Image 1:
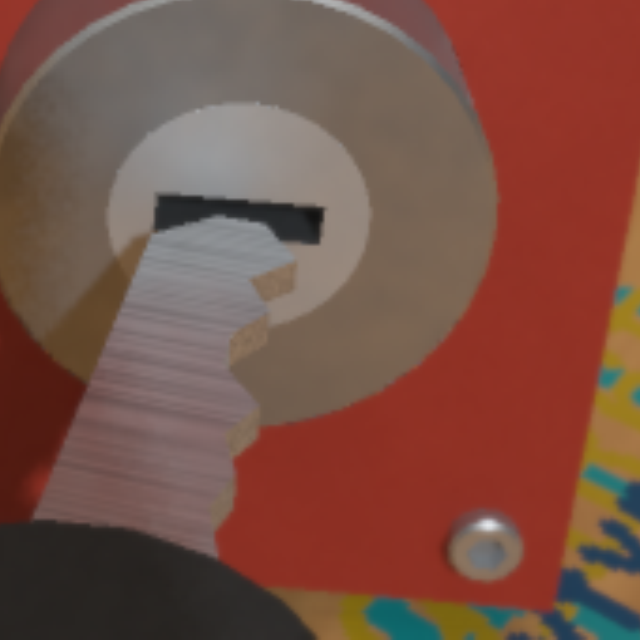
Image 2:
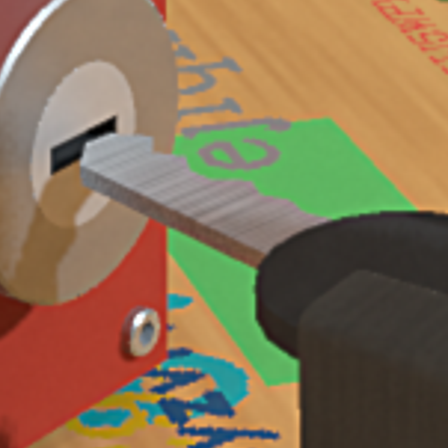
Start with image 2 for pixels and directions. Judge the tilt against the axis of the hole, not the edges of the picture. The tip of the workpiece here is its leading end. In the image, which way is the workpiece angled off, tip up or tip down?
Tip up
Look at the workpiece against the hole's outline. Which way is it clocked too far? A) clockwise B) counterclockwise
B
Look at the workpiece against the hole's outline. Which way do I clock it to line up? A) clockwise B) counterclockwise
A
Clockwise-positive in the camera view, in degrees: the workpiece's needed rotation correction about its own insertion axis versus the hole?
3.2°
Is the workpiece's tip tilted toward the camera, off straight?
No.
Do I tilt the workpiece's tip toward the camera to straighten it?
Yes.
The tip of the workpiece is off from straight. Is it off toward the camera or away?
away
